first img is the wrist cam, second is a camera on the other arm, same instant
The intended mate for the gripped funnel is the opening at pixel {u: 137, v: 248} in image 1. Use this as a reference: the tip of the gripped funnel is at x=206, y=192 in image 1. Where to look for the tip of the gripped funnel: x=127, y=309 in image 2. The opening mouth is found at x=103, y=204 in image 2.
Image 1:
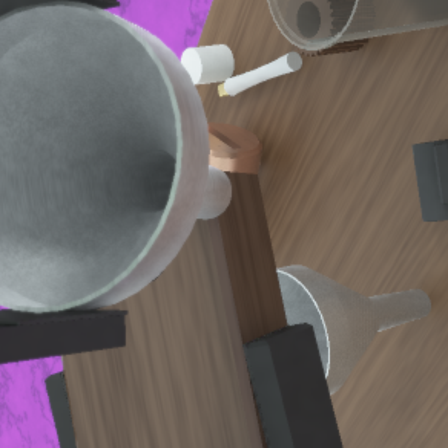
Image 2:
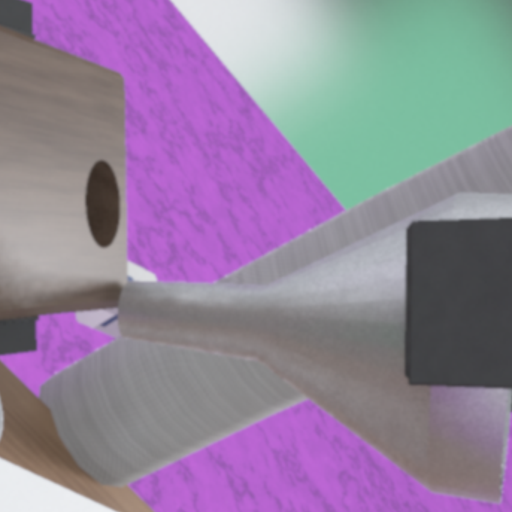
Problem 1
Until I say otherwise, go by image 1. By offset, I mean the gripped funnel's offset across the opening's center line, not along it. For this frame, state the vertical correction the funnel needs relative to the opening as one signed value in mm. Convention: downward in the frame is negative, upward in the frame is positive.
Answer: -12.4 mm
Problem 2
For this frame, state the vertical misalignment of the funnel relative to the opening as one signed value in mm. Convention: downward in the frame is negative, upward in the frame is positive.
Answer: +12.4 mm
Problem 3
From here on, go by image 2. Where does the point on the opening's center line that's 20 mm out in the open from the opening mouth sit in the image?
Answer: x=207, y=199
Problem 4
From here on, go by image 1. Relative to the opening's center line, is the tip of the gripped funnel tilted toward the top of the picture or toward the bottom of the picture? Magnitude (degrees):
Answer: 3 degrees down
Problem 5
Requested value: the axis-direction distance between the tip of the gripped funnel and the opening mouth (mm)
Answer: 1.4
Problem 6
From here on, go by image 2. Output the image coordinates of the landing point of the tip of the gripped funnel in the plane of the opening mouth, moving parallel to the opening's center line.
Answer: x=120, y=309
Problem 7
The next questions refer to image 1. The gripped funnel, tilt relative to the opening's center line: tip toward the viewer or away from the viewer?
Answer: away
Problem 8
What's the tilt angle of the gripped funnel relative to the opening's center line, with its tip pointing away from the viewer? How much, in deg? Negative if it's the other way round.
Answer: 5
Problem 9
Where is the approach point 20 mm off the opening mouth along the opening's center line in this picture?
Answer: x=85, y=249
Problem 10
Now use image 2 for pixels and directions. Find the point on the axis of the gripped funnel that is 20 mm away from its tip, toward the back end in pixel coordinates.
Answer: x=231, y=320
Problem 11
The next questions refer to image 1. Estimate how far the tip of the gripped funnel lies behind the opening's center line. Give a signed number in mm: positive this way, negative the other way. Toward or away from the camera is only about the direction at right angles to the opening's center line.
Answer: -17.8
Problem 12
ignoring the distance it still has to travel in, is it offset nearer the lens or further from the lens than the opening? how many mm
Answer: nearer the lens, 17.8 mm
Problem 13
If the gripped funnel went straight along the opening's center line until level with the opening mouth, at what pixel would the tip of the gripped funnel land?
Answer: x=210, y=192
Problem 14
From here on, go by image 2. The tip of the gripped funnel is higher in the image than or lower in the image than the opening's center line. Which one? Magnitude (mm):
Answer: 20.2 mm lower
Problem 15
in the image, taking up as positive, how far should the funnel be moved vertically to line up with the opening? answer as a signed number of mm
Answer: +20.2 mm
